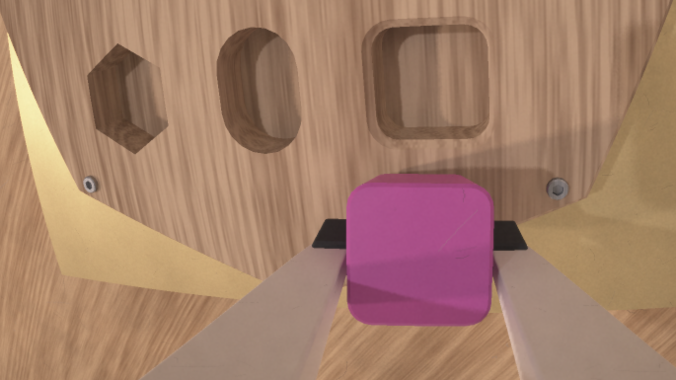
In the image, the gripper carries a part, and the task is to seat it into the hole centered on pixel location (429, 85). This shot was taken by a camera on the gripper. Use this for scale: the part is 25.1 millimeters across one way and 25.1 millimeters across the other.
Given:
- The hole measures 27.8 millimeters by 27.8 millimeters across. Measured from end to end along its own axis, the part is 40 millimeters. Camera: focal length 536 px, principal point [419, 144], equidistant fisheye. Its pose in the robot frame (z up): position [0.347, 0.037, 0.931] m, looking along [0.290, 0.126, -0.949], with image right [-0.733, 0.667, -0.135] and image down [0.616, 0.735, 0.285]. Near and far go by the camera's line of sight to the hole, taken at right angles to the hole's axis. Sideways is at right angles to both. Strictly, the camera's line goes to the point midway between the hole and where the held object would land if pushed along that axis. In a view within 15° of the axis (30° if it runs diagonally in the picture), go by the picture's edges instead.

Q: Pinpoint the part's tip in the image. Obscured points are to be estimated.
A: [420, 225]
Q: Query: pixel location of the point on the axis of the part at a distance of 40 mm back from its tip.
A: [419, 256]
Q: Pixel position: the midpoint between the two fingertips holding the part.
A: [419, 235]
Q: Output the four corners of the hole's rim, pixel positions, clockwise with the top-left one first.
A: [368, 29], [486, 24], [490, 140], [376, 142]
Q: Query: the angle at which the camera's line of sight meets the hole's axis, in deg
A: 12.3°
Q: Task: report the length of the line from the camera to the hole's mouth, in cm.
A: 12.6 cm
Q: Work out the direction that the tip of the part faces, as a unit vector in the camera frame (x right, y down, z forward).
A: [0.00, 0.02, 1.00]
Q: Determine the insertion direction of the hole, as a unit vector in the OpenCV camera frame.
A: [0.14, -0.29, 0.95]
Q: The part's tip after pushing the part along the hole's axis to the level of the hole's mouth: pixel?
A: [423, 215]
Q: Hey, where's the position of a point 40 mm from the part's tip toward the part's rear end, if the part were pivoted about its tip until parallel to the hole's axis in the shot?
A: [389, 319]
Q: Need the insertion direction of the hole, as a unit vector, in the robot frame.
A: [0.00, 0.00, -1.00]
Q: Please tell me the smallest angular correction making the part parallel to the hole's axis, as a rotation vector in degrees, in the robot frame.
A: [-8, 17, 0]
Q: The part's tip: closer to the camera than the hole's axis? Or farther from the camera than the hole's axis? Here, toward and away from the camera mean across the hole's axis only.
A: farther
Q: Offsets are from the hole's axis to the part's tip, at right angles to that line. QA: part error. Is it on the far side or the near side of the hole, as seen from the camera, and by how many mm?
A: Far side, 32 mm
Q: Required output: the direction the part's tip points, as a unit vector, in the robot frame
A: [0.30, 0.14, -0.94]
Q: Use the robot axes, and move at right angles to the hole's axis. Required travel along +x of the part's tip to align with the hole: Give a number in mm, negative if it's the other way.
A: -24
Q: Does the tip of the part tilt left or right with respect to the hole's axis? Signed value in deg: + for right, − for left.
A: -0.6
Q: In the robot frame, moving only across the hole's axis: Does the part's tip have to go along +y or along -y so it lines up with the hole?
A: -y
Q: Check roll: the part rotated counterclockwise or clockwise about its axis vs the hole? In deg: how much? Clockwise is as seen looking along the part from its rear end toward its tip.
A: clockwise, 2.5°
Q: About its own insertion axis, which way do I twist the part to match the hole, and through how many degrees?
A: Counterclockwise, through 2.5 degrees.
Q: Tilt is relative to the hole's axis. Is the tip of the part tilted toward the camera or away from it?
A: away
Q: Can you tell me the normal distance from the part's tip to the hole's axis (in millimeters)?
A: 34 mm
